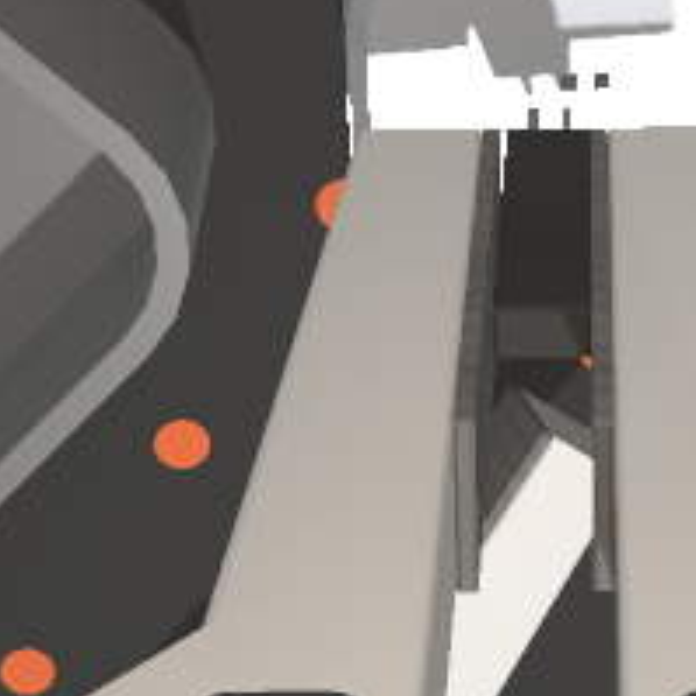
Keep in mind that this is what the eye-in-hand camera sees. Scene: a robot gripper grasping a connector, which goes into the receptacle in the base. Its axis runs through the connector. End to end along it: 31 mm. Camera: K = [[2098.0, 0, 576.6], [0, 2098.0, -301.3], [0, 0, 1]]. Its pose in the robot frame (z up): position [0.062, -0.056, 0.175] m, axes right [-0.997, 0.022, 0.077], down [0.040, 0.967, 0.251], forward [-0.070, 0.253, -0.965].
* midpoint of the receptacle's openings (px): (585, 82)
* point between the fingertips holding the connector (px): (545, 197)
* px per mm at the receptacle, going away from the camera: 12.0
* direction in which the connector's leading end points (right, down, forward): [0.00, -0.25, 0.97]
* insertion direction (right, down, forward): [-0.08, -0.25, 0.96]
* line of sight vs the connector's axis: 25.6°
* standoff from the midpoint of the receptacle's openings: 1.8 mm
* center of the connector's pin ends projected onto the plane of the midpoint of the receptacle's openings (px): (548, 100)
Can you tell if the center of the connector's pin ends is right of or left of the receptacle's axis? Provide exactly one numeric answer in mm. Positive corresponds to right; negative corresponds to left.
-3.0
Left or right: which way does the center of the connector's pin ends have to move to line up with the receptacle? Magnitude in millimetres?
right, 3.0 mm
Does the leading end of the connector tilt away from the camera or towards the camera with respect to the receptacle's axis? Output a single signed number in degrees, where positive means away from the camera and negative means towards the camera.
+0.8
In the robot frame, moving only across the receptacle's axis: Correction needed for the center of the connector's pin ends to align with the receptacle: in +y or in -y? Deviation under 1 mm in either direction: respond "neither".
-y
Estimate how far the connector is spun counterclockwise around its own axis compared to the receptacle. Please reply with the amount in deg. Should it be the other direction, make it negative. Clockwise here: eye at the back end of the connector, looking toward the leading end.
-0.7
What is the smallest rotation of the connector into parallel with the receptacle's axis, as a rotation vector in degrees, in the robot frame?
[0, -5, 0]
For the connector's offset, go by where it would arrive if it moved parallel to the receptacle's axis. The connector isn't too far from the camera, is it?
Yes, it is.
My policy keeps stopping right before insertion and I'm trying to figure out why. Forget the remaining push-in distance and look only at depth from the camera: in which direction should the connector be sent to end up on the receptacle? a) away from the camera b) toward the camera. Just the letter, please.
b
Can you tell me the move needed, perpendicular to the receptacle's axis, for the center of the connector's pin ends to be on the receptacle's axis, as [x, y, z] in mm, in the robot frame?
[-2.9, -1.4, 0.0]
